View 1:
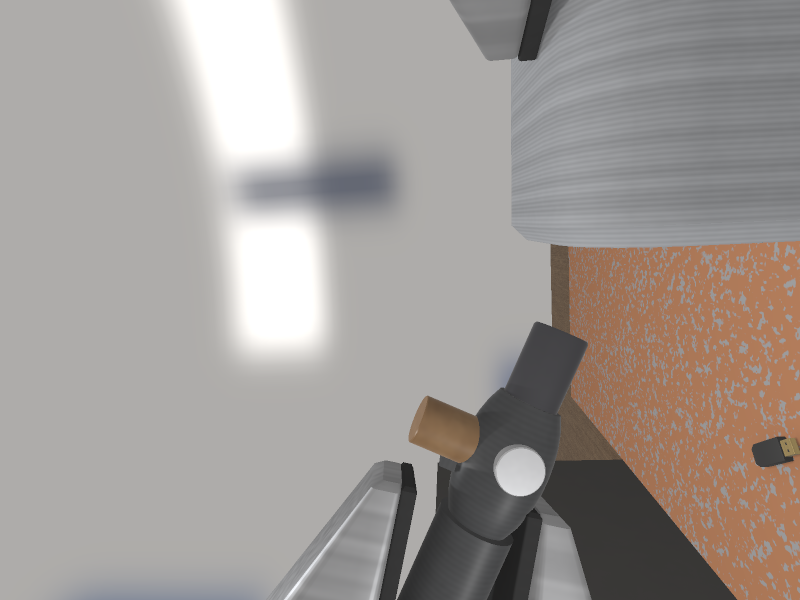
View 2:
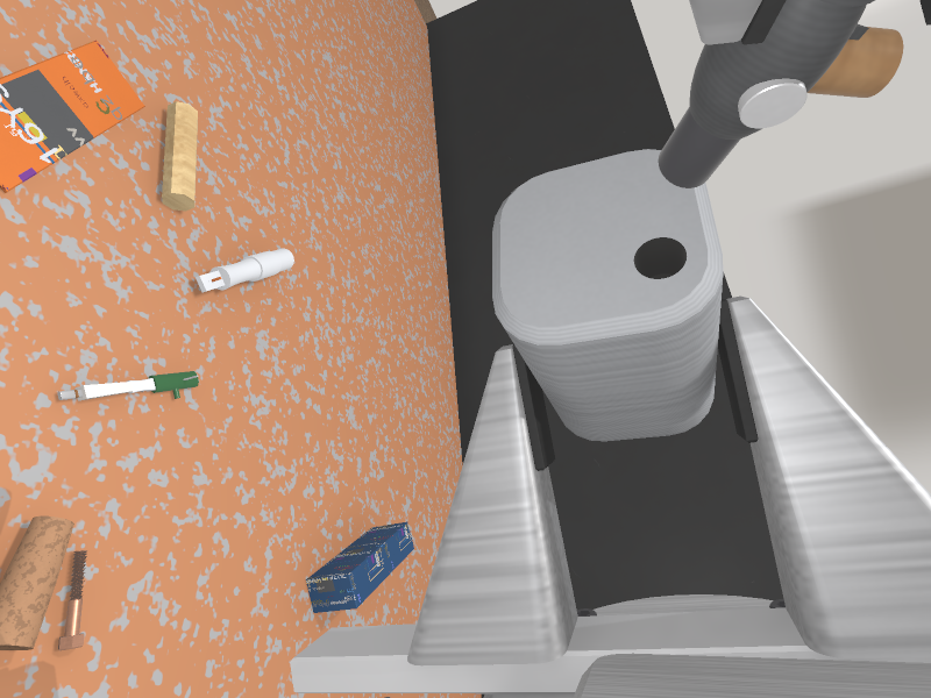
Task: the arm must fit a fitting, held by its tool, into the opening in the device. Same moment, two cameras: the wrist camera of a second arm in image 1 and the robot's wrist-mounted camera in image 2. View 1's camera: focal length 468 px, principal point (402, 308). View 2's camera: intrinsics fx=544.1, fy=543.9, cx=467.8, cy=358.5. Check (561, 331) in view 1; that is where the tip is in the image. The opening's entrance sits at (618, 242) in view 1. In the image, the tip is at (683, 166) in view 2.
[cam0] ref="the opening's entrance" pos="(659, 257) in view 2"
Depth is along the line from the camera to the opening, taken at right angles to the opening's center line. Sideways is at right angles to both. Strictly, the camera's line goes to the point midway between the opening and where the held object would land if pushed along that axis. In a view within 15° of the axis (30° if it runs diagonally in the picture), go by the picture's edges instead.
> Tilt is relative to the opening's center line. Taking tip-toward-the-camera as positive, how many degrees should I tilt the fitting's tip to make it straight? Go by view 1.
17.7 degrees
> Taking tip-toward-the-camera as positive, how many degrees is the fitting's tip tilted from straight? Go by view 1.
-17.7 degrees
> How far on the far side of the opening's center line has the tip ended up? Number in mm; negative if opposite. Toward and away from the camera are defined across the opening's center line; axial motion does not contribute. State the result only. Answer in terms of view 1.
+3
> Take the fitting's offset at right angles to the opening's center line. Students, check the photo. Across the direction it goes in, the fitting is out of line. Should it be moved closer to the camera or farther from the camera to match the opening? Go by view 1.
Closer
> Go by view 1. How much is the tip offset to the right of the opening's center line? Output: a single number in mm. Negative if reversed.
-5
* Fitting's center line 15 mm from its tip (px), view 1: (500, 467)
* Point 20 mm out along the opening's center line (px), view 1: (610, 454)
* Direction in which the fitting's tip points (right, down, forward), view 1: [0.40, -0.92, -0.04]
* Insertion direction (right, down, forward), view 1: [-0.05, -0.98, -0.19]
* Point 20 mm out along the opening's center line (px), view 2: (646, 121)
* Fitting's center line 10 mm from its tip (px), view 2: (738, 90)
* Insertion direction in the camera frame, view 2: [0.35, 0.42, 0.84]
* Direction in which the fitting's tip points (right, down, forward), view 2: [-0.10, 0.32, 0.94]
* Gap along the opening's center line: 9 mm
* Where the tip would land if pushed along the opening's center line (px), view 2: (684, 221)
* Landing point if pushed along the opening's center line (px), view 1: (563, 242)
